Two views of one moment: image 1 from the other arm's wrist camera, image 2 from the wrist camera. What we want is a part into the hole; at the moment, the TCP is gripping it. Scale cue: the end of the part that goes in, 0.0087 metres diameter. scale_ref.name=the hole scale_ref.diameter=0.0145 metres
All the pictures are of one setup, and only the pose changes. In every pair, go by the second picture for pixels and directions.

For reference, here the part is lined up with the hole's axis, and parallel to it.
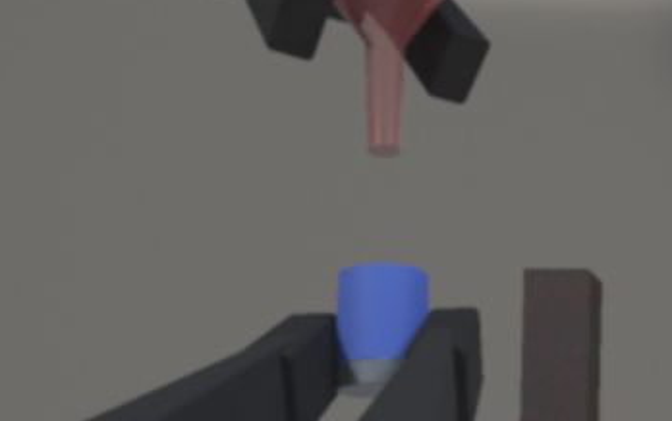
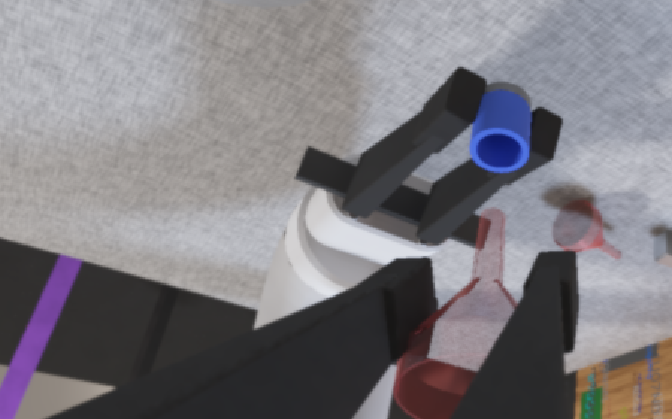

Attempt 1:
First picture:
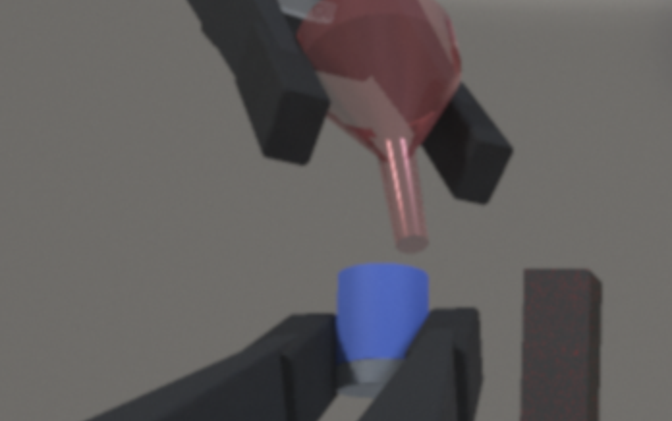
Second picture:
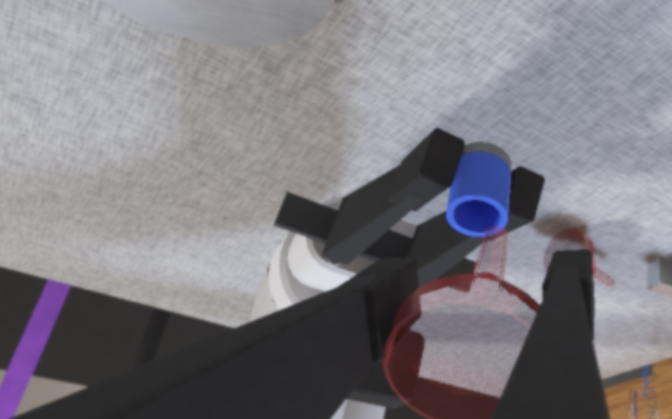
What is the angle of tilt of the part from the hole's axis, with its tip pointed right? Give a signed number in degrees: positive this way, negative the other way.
4
